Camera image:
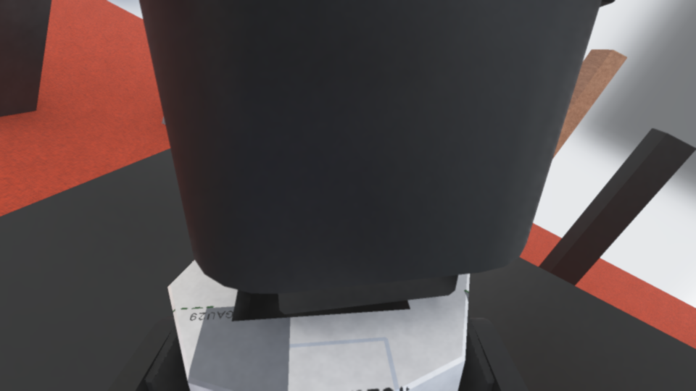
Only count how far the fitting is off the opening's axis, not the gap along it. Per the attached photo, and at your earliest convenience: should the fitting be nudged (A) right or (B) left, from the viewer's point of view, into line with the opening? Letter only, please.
B
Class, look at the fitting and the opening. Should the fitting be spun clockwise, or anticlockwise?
clockwise
